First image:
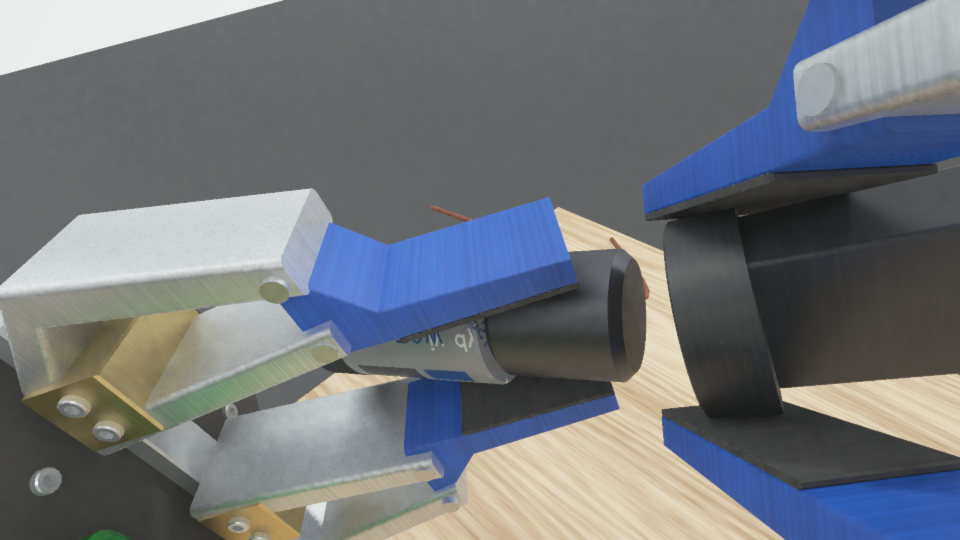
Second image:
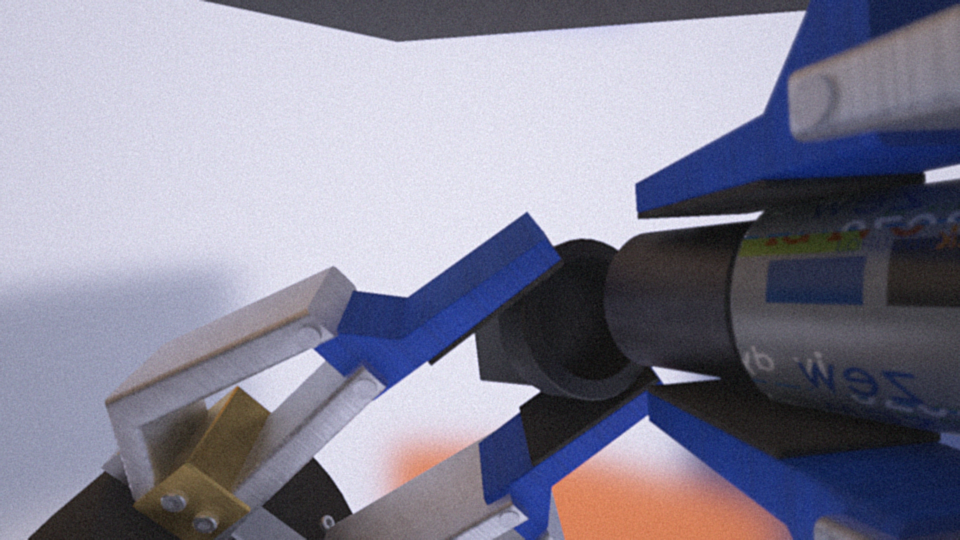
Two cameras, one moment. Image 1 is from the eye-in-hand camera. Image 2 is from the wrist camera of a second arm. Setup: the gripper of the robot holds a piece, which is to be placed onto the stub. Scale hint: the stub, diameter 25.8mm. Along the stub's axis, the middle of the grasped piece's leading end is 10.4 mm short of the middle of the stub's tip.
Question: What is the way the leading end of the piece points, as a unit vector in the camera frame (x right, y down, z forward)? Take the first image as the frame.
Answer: [-0.85, 0.21, 0.48]

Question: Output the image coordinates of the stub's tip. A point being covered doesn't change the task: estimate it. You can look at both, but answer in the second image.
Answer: (644, 298)

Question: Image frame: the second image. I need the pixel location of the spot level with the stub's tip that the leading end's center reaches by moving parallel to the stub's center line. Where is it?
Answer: (631, 319)

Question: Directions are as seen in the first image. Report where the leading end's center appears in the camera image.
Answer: (690, 317)

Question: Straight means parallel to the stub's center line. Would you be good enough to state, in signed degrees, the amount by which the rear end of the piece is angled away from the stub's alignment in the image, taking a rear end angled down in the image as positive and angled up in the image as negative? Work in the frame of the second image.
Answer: +7°

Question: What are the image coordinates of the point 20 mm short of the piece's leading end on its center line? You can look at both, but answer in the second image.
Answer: (543, 322)

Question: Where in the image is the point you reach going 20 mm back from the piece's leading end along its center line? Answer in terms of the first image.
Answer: (826, 295)

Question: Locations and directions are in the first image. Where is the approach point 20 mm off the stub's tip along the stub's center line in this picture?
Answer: (753, 314)

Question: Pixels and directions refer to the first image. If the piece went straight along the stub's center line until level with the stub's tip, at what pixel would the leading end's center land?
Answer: (629, 316)

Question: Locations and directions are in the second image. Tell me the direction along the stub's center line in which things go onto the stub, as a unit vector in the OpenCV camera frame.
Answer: [0.51, -0.03, -0.86]

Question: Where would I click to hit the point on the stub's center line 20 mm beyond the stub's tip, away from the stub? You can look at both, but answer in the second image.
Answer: (575, 296)

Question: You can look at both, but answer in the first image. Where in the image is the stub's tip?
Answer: (635, 314)

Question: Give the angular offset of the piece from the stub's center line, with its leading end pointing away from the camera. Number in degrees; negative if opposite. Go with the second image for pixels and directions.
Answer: -7

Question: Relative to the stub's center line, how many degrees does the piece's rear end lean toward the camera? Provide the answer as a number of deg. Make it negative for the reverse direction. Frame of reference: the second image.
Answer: -7

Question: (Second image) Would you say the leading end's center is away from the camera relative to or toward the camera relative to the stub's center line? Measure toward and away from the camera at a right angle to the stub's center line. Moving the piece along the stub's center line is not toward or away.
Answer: toward

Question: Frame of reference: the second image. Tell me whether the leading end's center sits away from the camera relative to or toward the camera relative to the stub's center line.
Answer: toward

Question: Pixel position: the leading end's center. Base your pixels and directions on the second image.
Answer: (593, 317)

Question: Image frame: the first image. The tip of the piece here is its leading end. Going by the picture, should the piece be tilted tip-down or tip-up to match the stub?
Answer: tip-up
